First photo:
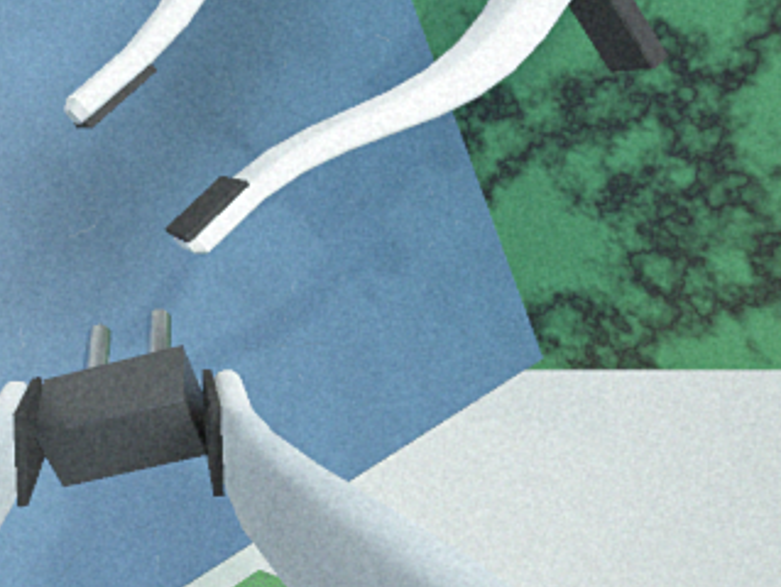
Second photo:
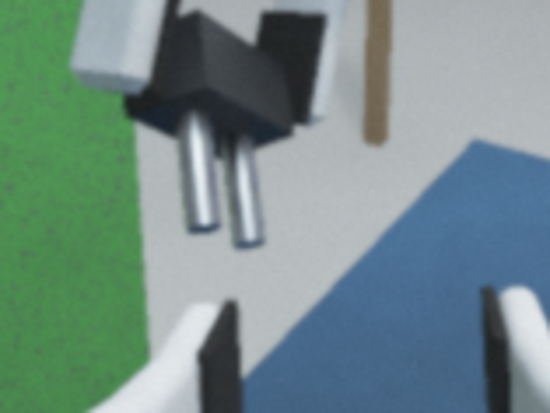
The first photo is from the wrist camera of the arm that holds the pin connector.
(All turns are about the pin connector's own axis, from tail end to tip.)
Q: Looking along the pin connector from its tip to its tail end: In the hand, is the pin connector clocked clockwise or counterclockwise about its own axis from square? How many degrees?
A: clockwise, 16 deg
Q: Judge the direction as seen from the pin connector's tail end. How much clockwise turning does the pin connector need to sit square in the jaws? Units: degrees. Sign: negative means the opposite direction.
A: 16
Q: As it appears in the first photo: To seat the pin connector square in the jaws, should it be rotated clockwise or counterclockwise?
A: clockwise
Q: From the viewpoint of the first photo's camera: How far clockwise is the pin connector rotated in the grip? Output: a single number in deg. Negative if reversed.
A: -16
